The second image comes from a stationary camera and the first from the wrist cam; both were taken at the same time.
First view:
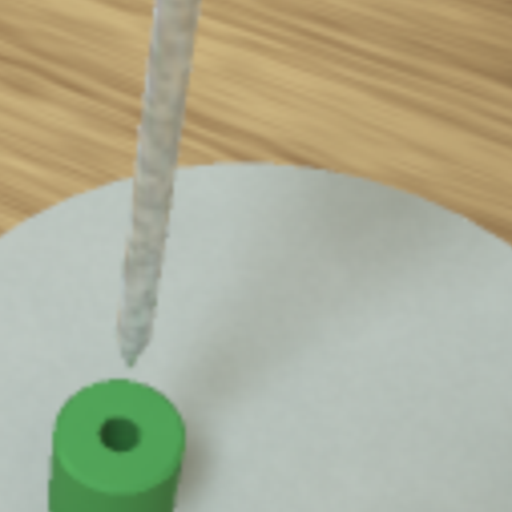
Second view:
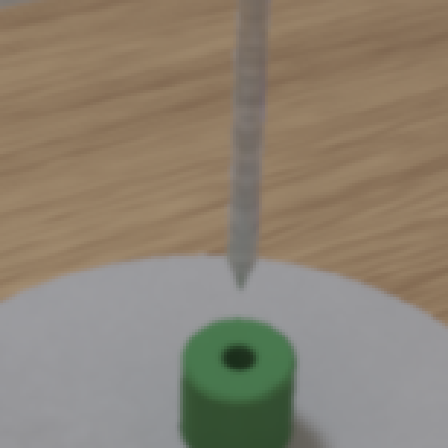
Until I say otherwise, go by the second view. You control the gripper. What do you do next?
It's lined up and straight, so slide it straight in.
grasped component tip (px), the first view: [129, 366]
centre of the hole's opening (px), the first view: [119, 433]
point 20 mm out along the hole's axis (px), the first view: [144, 246]
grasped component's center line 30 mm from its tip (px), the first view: [174, 27]
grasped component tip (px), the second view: [240, 289]
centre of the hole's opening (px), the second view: [239, 357]
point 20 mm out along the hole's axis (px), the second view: [247, 180]
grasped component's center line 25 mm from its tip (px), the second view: [251, 53]
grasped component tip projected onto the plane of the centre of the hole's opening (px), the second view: [238, 357]
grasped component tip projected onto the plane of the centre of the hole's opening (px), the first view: [120, 434]
